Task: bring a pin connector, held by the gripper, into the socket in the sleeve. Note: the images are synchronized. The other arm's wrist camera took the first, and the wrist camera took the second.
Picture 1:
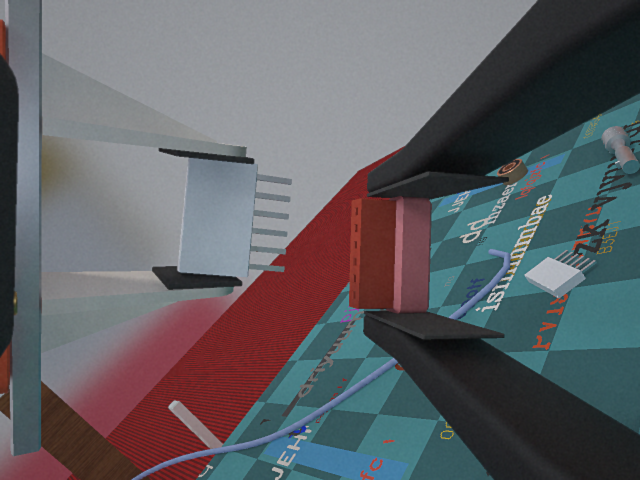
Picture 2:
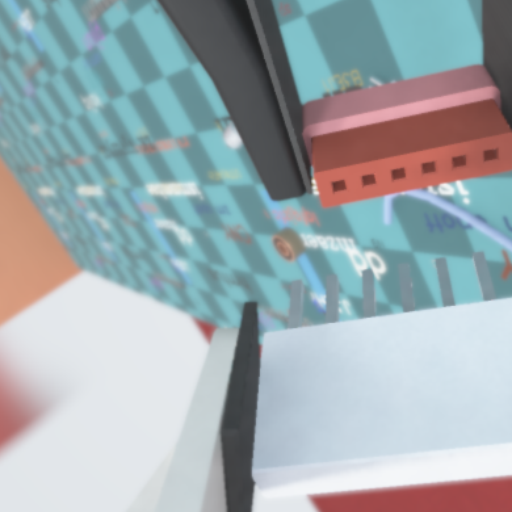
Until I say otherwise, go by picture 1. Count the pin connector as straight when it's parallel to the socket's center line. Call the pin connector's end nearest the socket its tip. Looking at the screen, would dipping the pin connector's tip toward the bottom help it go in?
No

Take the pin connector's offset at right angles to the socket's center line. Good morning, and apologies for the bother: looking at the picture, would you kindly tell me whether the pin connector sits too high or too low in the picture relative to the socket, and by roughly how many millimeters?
Too high, by 7.6 mm

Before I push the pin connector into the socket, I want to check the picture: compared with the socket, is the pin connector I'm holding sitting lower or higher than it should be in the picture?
higher
